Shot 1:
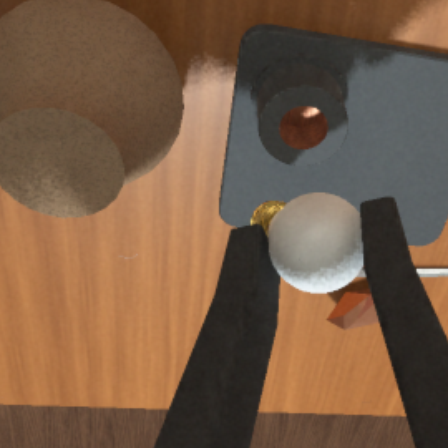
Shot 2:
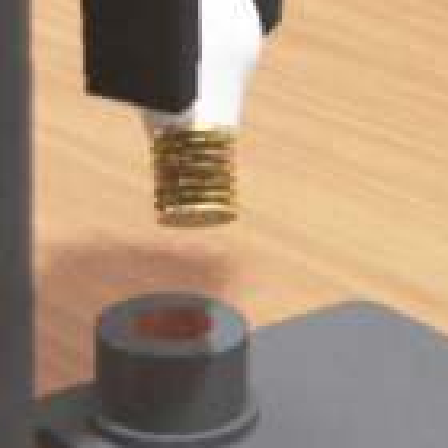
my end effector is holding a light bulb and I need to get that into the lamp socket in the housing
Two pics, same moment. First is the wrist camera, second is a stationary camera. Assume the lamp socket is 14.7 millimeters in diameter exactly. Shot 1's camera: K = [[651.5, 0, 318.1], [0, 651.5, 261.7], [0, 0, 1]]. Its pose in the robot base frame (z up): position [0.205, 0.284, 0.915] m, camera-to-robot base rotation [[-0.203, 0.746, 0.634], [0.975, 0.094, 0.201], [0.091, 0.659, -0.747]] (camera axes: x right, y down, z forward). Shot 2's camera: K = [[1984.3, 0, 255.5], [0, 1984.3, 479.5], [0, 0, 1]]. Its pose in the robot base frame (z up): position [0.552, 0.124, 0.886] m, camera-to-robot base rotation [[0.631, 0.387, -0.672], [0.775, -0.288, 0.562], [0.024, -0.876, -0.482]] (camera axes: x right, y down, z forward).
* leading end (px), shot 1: [272, 223]
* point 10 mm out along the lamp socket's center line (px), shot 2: [172, 269]
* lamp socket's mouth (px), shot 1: [303, 128]
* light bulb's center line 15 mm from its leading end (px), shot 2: [190, 128]
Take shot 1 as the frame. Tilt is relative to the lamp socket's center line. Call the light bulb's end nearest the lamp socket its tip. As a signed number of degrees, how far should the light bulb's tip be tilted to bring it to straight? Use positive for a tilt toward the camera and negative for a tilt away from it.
+26°
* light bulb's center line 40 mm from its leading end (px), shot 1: [339, 251]
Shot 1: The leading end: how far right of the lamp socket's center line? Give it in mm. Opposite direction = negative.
-12
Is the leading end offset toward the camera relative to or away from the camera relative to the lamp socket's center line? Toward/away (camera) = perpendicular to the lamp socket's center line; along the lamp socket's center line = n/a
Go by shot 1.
away
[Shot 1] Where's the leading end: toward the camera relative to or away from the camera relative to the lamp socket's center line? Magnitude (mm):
away, 14 mm
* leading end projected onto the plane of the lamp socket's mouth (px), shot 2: [195, 368]
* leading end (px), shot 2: [197, 219]
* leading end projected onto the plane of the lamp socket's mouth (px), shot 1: [268, 172]
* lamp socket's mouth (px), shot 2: [172, 323]
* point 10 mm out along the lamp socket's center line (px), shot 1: [306, 145]
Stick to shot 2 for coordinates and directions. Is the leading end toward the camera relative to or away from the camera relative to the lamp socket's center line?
toward
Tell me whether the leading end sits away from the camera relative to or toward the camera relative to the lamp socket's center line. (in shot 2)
toward
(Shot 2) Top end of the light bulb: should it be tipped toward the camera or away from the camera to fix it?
toward
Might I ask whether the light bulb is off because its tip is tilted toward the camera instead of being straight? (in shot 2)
Yes
